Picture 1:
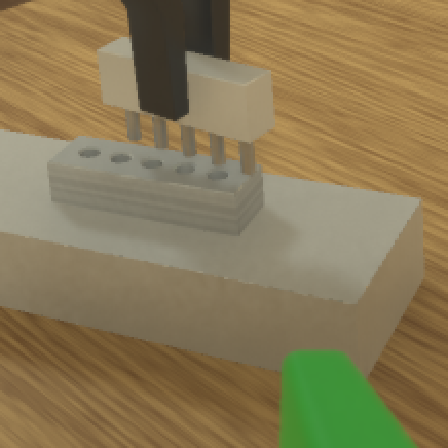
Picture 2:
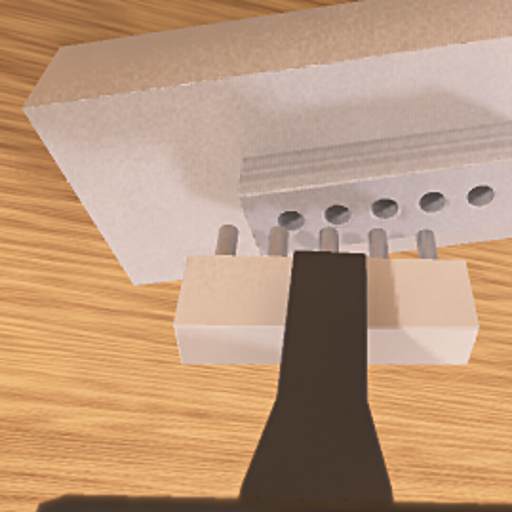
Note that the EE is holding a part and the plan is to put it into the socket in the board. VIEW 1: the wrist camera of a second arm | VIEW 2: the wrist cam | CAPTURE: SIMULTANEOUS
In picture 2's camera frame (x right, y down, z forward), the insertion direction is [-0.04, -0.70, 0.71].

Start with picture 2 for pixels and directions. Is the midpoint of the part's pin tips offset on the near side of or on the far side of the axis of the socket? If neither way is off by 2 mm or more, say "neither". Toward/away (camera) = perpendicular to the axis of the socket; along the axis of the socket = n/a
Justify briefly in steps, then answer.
Picture 2: leading end at (328, 233), socket at (385, 210)
Picture 1: leading end at (189, 153), socket at (152, 162)
Let g be the gap along the axis, d the offset away from picture 2's camera, and s the offset to the right in picture 2
s ≈ -9.4 mm
In picture 2 it looks 3.1 mm out along the axis: 0.68 g + 0.73 d + 0.05 s = 3.1
In picture 1 it looks 8.3 mm across the axis (right is positive): 0.61 d - 0.79 s = 8.3
Solving: g = 3.7 mm, d = 1.4 mm
=> neither

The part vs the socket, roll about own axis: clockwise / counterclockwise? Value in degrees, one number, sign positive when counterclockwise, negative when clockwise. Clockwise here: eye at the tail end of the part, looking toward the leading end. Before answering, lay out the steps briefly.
Across its leading end, its midline runs from (219, 231) to (433, 236)
Matched to the socket, that would run from (224, 248) to (434, 218)
So it's rolled about 13° clockwise
=> -13
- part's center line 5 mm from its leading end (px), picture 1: (187, 133)
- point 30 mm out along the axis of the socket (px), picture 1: (141, 38)
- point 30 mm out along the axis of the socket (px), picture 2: (395, 362)
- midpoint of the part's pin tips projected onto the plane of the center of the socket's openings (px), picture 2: (328, 218)
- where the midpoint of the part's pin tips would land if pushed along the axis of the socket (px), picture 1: (191, 168)

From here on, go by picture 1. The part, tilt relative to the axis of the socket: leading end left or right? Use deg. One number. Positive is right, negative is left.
1
